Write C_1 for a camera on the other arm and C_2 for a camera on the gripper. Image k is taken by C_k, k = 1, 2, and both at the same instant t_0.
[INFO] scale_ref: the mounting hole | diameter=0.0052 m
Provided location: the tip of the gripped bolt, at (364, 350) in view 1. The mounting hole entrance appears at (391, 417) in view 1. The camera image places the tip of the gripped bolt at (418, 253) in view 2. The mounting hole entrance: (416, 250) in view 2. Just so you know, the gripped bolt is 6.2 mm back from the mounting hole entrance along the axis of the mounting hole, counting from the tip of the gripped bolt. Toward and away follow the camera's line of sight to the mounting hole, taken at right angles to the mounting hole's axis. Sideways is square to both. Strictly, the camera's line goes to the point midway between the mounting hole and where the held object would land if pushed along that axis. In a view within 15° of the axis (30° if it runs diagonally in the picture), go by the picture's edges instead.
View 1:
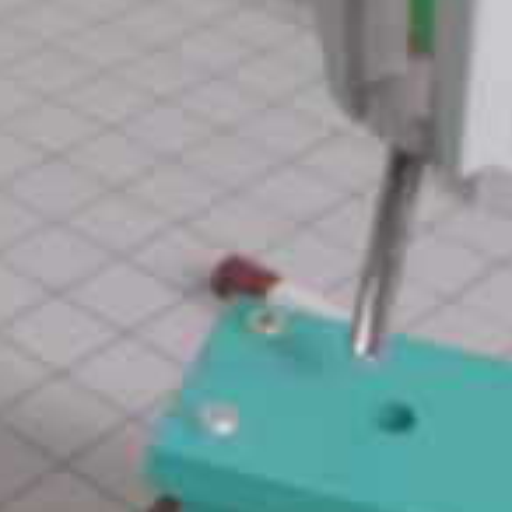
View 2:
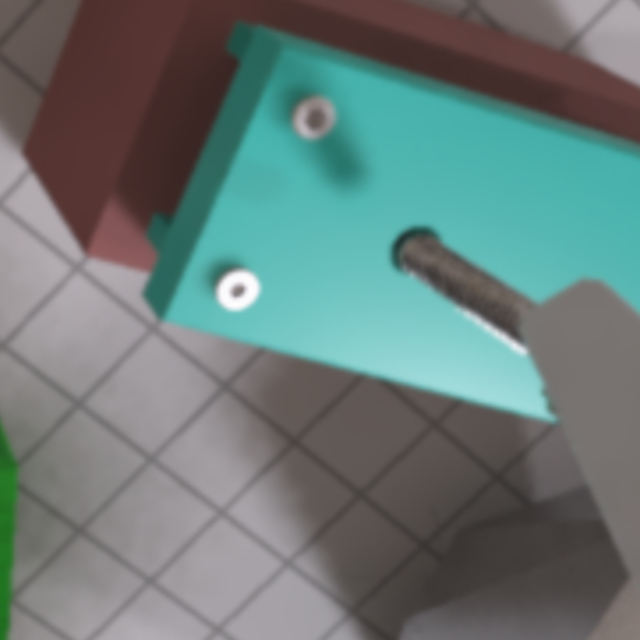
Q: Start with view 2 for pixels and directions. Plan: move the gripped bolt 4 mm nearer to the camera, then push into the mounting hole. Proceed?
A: Not yet. That move goes the wrong way. Tilt the gripped bolt's rear end 5° toward the bottom of the picture, pivoting on its tip. Move the gripped bolt 4 mm further from the camera. Then push it straight in.

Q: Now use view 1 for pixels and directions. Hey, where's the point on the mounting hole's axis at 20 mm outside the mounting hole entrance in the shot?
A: (418, 252)

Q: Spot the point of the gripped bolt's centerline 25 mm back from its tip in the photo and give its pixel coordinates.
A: (413, 127)

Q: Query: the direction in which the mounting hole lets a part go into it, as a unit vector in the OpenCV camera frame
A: [-0.05, 0.81, 0.58]

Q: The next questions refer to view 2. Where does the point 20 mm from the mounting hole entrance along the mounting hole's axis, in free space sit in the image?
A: (531, 352)

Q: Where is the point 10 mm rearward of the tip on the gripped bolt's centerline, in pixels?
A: (483, 296)

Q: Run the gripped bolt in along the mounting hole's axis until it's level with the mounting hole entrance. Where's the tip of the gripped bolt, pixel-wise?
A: (387, 225)

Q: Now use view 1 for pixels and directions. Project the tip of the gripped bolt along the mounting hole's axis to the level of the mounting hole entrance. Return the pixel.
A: (356, 399)

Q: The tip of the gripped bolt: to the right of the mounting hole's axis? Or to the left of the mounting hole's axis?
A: left

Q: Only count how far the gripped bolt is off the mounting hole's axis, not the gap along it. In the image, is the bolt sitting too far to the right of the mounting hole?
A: No
